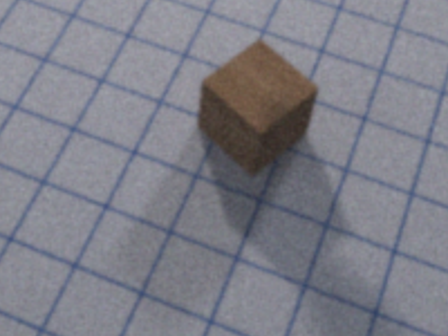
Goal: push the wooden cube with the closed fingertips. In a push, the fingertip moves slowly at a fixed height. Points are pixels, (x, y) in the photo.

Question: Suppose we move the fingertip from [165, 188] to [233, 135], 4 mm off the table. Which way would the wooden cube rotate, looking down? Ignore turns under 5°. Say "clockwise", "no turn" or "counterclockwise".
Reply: no turn

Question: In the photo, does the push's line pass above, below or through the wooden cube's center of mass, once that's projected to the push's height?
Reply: Through it
